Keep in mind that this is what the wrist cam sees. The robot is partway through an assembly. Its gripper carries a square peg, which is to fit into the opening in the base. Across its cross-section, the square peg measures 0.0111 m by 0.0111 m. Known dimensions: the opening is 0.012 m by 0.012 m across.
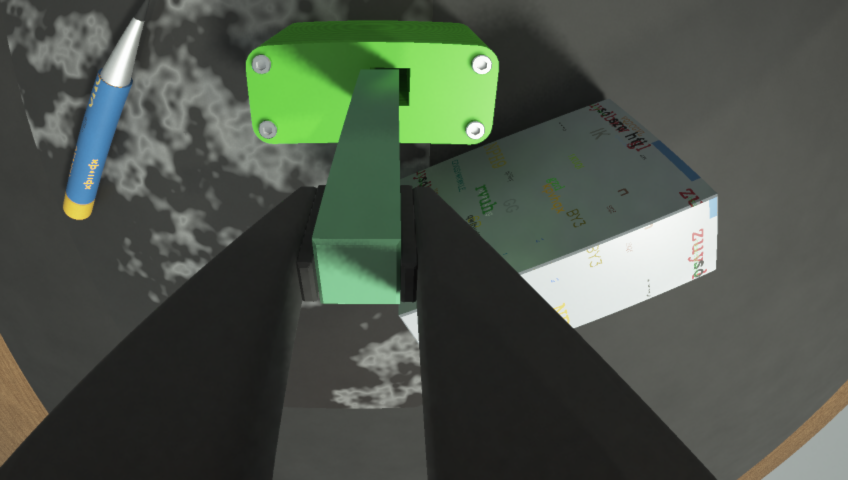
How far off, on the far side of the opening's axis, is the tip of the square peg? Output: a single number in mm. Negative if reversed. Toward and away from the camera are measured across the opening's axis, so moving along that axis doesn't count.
-0.1
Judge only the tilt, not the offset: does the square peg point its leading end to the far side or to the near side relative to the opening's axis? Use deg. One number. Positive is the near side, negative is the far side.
0.1
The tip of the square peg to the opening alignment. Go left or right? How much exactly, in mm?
right, 3.1 mm
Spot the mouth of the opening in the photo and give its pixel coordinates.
(389, 86)
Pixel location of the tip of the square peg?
(379, 86)
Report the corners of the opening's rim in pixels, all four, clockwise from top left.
(369, 67), (410, 68), (409, 105), (369, 105)
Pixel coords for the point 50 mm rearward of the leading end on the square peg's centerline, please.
(370, 158)
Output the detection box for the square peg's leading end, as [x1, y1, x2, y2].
[362, 70, 396, 102]
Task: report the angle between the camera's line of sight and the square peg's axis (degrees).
16.4 degrees
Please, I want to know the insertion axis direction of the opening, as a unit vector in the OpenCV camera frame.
[-0.06, -0.59, 0.81]
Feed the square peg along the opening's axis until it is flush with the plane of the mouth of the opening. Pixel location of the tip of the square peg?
(379, 85)
